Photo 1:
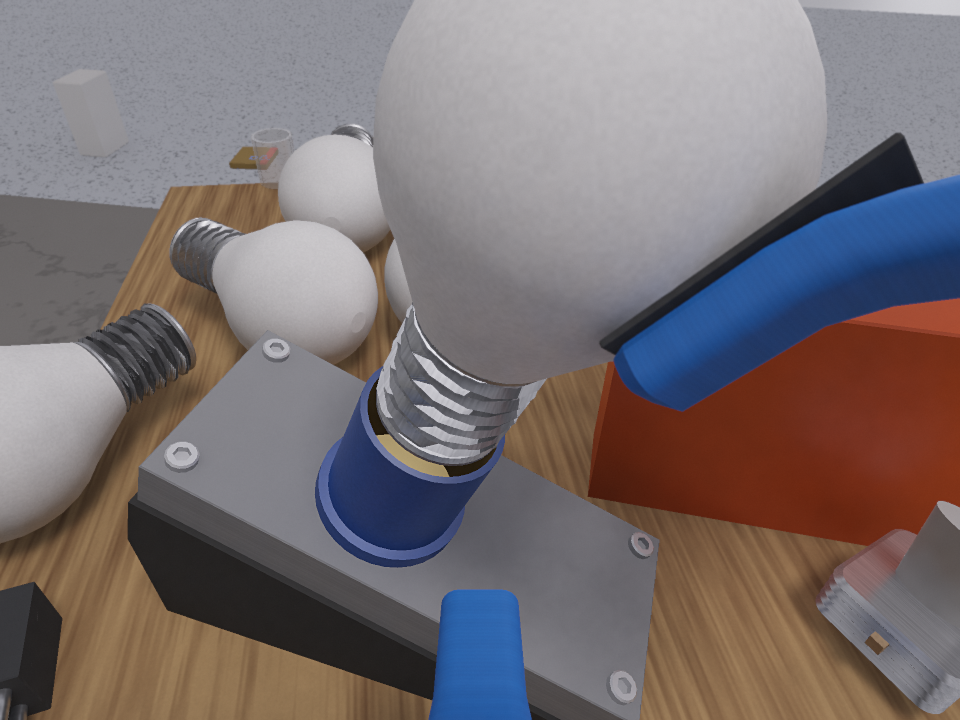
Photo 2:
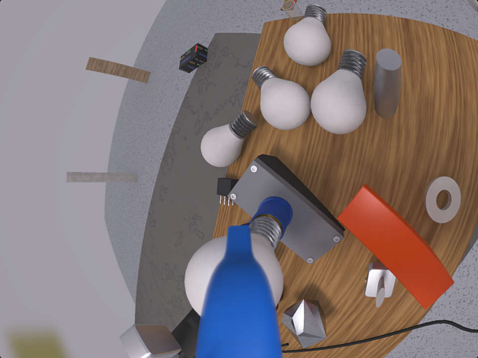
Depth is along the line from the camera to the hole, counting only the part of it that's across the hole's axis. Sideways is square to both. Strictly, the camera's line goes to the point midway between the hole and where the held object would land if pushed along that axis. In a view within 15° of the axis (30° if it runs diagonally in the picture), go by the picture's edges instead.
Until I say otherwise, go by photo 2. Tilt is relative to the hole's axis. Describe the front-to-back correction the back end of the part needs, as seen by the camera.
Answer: Leaning toward the camera
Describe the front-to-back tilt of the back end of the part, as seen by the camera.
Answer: Leaning away from the camera
